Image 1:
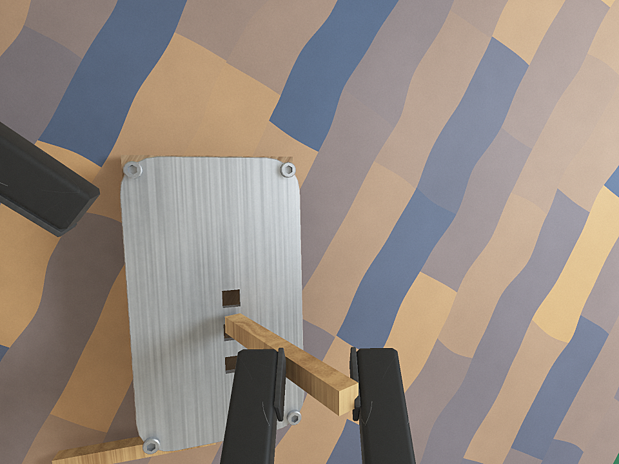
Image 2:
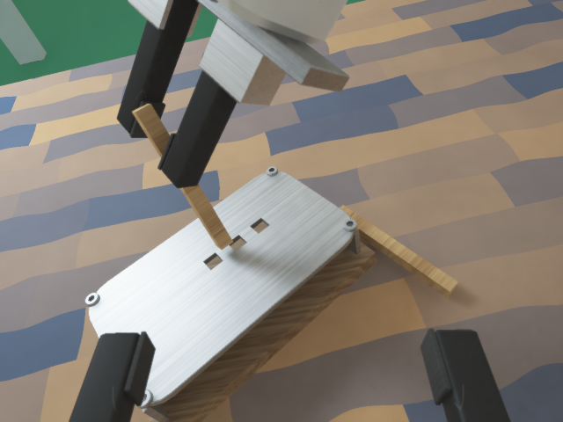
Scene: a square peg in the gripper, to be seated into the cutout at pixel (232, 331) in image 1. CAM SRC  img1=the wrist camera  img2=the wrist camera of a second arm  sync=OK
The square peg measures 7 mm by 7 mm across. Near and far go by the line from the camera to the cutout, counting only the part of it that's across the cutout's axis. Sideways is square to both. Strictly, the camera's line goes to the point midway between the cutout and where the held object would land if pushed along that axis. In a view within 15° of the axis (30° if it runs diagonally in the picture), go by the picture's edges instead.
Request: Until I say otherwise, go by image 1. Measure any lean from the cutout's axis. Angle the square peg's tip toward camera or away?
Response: away

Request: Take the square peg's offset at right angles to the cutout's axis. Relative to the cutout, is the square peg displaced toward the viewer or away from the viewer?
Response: Toward the viewer

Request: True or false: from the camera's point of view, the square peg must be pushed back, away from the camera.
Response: True

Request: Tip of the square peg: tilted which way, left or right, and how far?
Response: 19° to the left
